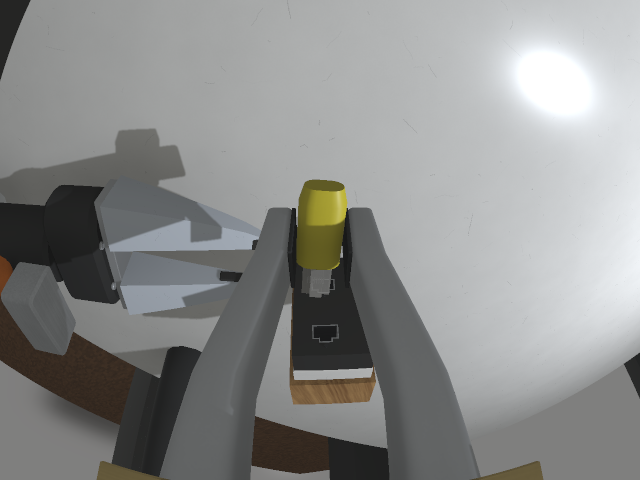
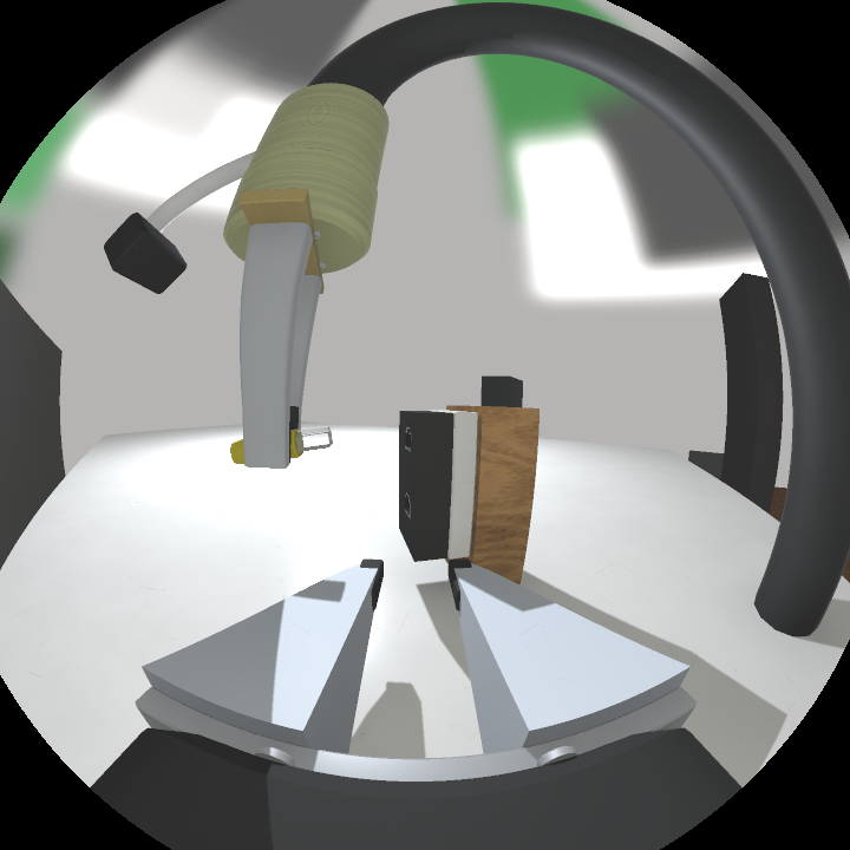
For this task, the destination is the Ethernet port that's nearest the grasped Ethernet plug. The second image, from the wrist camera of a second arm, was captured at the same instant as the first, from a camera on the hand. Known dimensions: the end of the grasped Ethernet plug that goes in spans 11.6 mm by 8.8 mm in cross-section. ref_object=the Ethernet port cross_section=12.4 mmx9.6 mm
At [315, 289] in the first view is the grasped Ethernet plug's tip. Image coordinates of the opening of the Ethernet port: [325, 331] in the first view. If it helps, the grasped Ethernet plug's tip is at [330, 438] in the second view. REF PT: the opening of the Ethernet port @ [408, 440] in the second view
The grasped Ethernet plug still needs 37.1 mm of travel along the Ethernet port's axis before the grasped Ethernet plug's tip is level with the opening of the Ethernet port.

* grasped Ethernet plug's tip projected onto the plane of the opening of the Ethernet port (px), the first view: [316, 335]
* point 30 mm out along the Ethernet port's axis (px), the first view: [326, 295]
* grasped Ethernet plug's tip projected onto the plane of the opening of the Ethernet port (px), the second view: [410, 437]
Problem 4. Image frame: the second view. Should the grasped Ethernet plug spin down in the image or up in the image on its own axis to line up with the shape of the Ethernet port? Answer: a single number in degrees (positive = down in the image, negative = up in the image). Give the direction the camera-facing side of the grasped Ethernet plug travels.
-2
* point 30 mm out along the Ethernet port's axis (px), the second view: [346, 441]
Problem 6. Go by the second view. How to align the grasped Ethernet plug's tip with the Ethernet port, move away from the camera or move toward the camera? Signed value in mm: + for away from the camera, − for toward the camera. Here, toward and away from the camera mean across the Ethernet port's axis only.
5.1
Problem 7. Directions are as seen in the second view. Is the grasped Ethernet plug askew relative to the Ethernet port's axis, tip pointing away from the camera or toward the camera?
toward
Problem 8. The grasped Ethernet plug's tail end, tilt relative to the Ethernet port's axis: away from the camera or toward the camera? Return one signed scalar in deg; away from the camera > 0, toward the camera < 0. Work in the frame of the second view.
6
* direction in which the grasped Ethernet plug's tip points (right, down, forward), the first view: [-0.08, 0.84, 0.53]
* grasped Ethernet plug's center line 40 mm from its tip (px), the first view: [322, 205]
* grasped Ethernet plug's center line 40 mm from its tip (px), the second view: [251, 450]
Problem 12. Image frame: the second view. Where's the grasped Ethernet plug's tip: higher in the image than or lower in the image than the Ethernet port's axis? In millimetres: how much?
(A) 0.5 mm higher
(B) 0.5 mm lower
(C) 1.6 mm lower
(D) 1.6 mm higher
D
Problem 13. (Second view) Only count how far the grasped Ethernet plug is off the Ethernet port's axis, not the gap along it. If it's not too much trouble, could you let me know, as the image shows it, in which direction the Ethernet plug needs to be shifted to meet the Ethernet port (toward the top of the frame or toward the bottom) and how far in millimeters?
Toward the bottom of the frame, 1.6 mm
